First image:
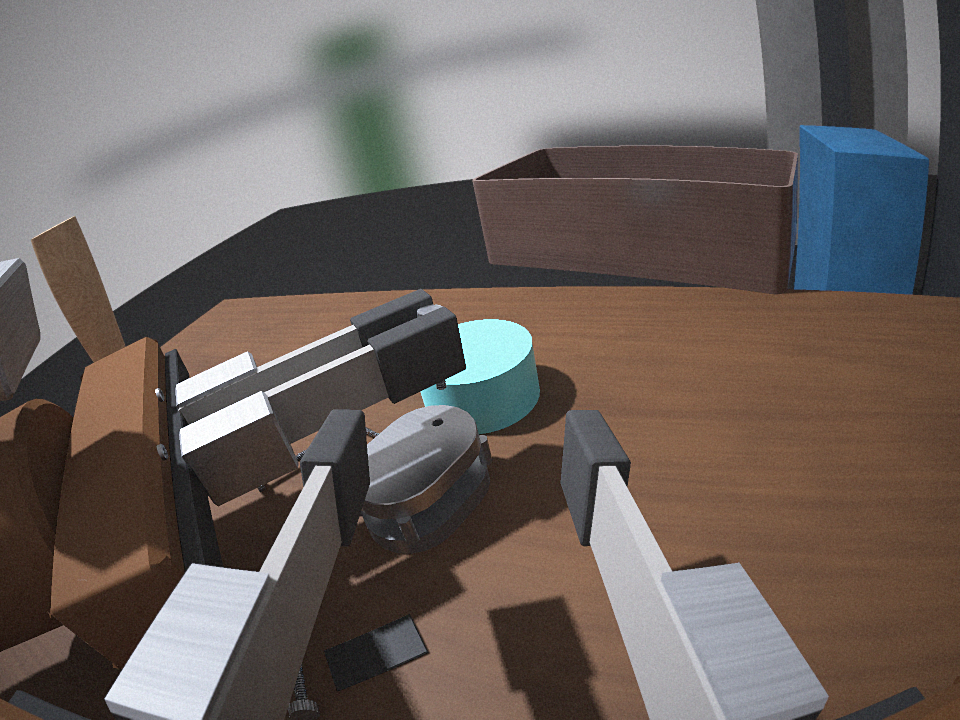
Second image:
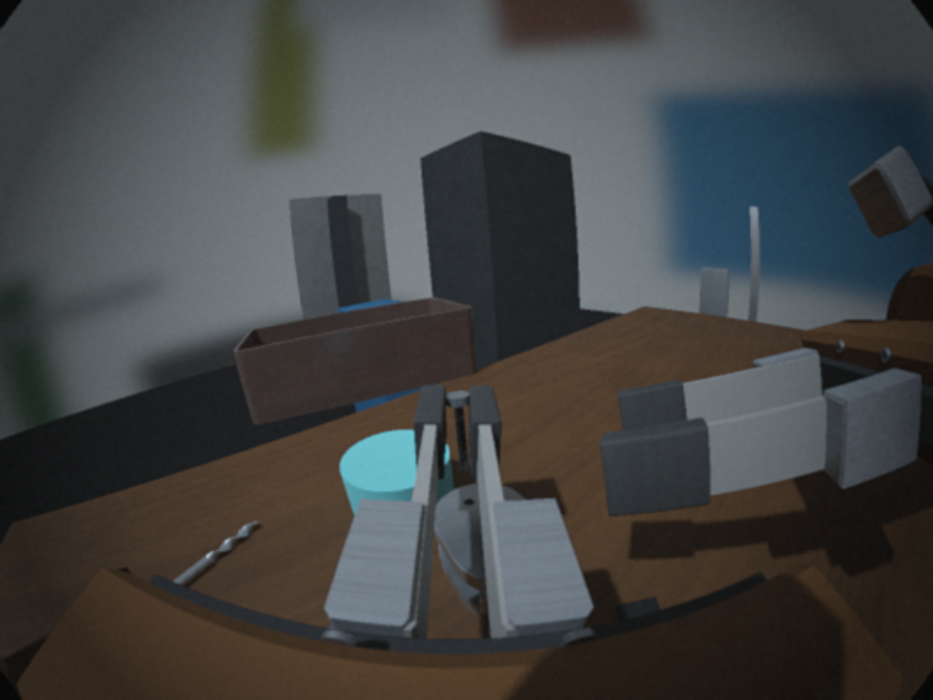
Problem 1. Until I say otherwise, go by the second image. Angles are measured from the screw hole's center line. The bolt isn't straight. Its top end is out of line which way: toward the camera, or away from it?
away
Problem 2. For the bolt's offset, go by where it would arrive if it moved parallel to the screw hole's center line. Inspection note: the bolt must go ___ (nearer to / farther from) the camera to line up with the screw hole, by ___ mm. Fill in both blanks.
Nearer to, 5.7 mm
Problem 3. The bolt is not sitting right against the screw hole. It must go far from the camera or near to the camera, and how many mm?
Near to the camera, by 5.7 mm.
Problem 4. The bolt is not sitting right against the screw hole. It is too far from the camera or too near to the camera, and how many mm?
Too far from the camera, by 5.7 mm.
